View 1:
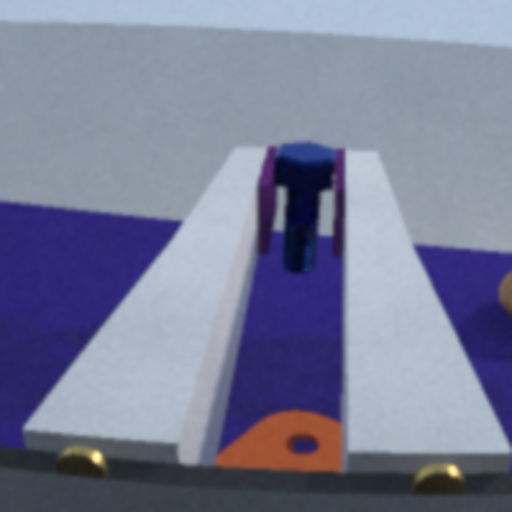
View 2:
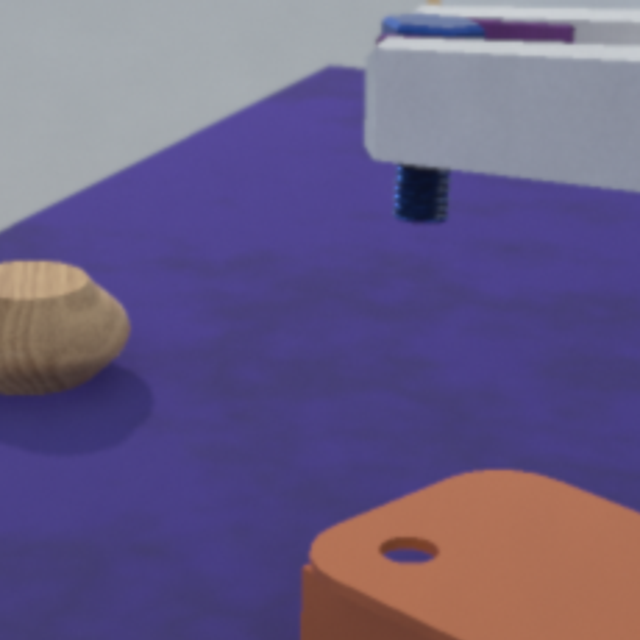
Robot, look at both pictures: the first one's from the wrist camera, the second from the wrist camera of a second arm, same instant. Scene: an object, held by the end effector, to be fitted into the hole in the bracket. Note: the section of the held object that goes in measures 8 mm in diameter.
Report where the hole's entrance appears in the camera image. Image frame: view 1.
[302, 443]
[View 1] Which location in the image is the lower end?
[298, 266]
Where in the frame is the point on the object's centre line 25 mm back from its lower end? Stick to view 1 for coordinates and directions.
[305, 162]
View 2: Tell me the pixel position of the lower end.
[420, 217]
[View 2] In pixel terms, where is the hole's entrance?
[408, 550]
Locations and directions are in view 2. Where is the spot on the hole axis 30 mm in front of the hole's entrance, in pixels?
[416, 355]
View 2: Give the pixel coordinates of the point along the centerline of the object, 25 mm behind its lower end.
[432, 38]
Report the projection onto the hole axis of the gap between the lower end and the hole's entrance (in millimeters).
50.6 mm
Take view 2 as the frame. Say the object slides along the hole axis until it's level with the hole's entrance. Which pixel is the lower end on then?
[407, 554]
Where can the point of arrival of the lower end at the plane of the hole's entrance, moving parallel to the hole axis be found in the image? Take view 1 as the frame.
[296, 443]
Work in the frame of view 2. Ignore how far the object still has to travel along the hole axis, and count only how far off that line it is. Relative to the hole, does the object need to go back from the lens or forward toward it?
Back from the lens, 1.4 mm.
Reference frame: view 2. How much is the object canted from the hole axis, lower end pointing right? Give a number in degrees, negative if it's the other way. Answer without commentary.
-2
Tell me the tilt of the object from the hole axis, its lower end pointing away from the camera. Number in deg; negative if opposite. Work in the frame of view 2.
-3
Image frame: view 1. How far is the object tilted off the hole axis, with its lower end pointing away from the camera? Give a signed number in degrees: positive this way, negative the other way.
1
